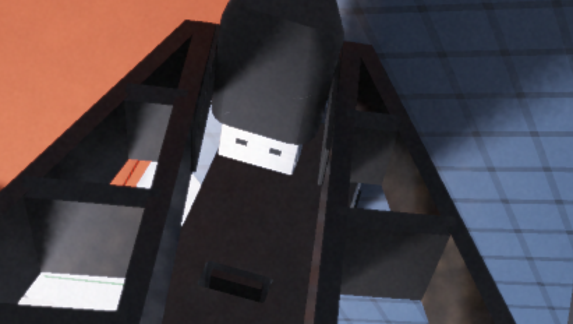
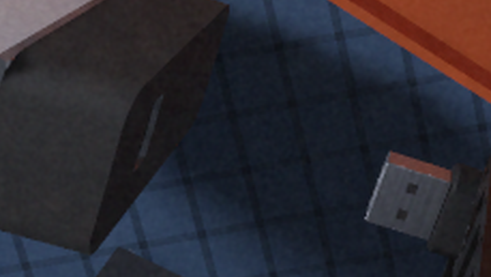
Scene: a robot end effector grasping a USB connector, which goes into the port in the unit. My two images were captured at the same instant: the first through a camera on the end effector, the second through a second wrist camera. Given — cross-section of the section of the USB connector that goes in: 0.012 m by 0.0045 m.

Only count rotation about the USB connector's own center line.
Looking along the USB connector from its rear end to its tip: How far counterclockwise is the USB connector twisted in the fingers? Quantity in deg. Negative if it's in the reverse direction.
-11

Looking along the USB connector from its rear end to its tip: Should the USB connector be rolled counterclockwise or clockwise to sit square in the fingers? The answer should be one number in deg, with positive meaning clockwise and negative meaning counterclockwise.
-11
